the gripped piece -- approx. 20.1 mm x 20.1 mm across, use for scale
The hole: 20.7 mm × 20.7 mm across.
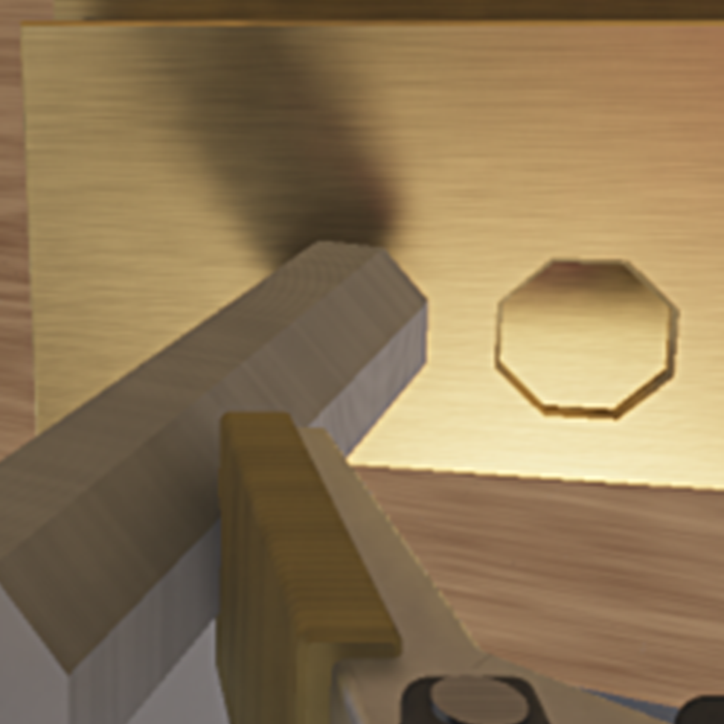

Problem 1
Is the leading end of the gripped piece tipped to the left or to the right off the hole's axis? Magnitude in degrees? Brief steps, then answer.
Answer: Leading end at x=348, y=320
50 mm back along its center line: x=196, y=458
If it were straight, that would be at x=345, y=518
The difference has a component of 135.9 px to the left
At about 10.53 px/mm, that's 135.9 / 10.53 = 12.9 mm
Its rear end leans asin(12.9 / 50) = 15° that way, so its leading end points to the right
Final answer: Right, 15°
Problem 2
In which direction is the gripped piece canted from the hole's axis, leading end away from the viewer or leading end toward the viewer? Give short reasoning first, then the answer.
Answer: Leading end at x=348, y=320
50 mm back along its center line: x=196, y=458
If it were straight, that would be at x=345, y=518
The difference has a component of 67.5 px toward the viewer
At about 9.82 px/mm, that's 67.5 / 9.82 = 6.9 mm
Its rear end leans asin(6.9 / 50) = 8° that way, so its leading end points away from the viewer
Final answer: Away
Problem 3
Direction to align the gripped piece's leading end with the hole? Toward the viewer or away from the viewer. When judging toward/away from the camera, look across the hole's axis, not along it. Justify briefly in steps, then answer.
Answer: Leading end at x=348, y=320, hole at x=585, y=339
Gap along the axis ≈ 10.4 mm
Pushed straight in, it lands at x=349, y=292
Its miss has a component of 83.1 px toward the viewer
Scale that way ≈ 7.13 px/mm
Offset = 83.1 / 7.13 = 11.7 mm
Final answer: Away
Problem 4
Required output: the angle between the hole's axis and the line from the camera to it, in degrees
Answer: 23°
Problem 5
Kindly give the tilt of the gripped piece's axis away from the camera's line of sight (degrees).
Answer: 23°
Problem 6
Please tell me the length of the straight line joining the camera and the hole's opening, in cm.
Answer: 19.6 cm
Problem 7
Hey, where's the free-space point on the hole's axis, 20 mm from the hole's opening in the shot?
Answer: x=612, y=405
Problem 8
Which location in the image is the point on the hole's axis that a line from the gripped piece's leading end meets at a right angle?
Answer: x=598, y=372
